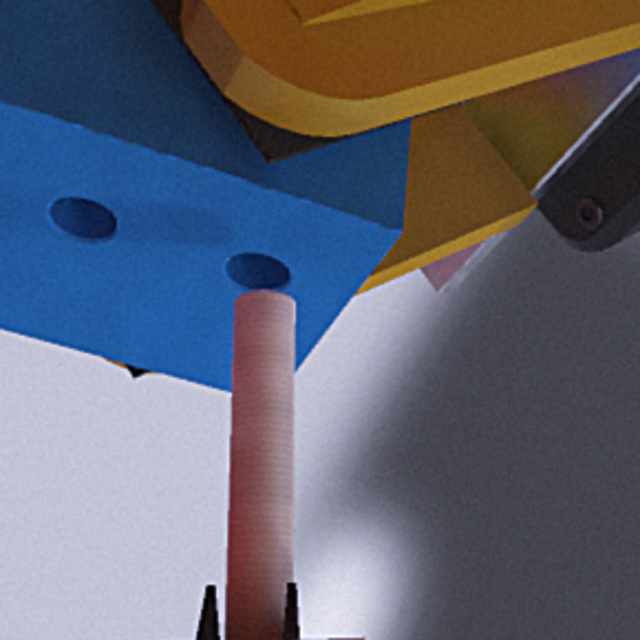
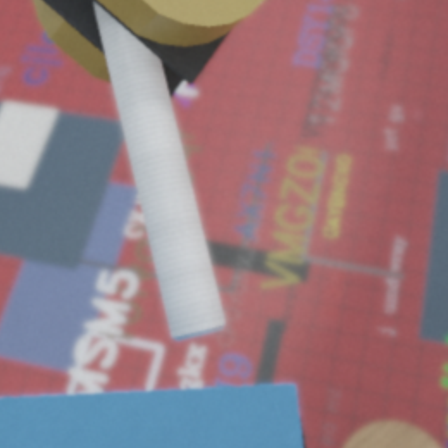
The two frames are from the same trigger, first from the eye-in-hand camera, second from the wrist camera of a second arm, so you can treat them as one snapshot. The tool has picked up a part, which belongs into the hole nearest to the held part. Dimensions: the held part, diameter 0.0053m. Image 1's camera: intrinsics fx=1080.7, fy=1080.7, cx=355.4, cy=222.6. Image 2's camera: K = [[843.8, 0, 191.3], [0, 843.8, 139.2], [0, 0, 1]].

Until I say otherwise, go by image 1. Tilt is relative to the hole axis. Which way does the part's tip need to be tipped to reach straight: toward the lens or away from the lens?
Away from the lens, by 13.7°.
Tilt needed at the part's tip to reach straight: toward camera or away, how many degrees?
Away, 13.7°
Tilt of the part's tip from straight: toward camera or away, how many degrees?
Toward, 13.7°
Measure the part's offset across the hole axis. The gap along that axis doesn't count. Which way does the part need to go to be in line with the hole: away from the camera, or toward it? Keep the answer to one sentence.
It needs to go away from the camera.
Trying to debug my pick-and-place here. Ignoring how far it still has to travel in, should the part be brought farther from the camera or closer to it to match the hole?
Farther
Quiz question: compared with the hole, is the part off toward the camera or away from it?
Toward it
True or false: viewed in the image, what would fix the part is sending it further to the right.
False
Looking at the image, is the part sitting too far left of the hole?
No
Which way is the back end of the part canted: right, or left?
It's canted right.
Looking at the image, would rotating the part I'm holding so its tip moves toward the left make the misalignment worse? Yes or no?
Yes
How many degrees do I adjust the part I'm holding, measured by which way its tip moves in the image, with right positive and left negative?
8.1°
